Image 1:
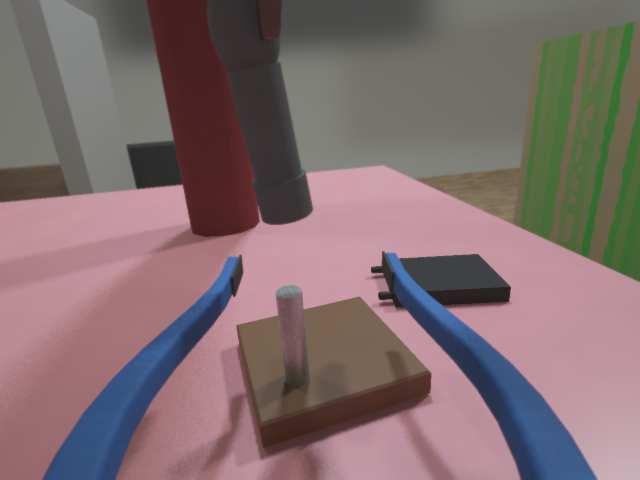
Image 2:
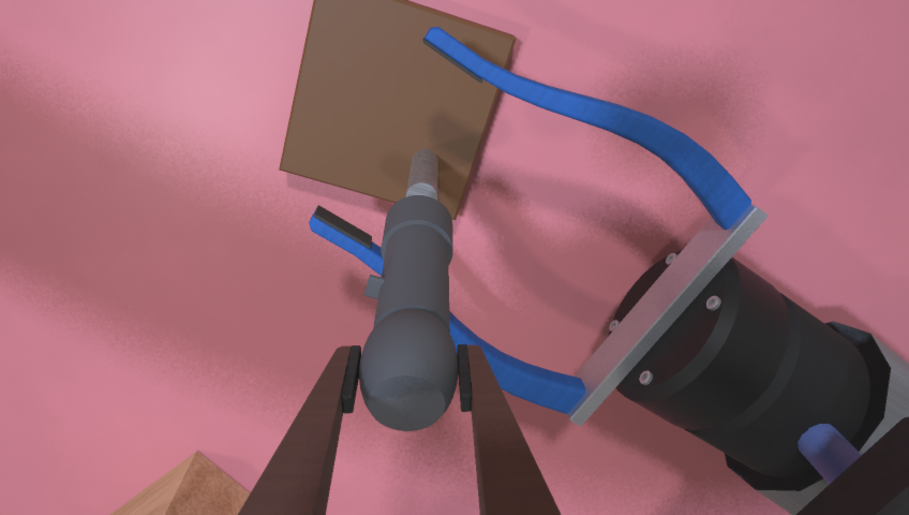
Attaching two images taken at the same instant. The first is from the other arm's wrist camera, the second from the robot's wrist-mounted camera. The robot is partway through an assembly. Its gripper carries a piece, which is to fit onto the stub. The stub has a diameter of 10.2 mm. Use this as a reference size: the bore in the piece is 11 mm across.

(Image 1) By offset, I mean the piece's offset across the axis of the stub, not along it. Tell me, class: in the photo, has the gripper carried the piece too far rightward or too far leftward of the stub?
It has carried it too far rightward.
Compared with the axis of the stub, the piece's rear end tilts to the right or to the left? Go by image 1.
Left
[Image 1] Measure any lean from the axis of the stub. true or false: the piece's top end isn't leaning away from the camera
true
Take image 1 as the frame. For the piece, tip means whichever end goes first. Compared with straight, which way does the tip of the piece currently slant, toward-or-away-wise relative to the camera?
Away from the camera
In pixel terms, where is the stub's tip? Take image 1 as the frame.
(288, 291)
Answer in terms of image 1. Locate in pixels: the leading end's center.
(287, 214)
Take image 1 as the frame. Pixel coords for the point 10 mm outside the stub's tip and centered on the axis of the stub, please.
(286, 267)
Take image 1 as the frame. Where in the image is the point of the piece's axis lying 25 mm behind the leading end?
(271, 144)
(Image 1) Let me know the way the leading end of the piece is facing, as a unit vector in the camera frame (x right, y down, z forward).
[0.18, 0.89, 0.42]
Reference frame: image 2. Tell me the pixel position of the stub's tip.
(421, 198)
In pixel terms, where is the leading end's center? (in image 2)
(419, 224)
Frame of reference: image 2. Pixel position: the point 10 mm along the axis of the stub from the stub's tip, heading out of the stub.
(420, 208)
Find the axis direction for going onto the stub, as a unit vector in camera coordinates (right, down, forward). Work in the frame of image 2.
[-0.01, -0.42, 0.91]
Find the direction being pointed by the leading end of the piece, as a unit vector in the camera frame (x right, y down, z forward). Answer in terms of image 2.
[-0.01, -0.54, 0.84]
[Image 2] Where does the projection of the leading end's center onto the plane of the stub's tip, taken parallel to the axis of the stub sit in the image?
(422, 190)
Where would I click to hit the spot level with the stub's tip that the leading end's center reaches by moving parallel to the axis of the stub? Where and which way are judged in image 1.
(295, 289)
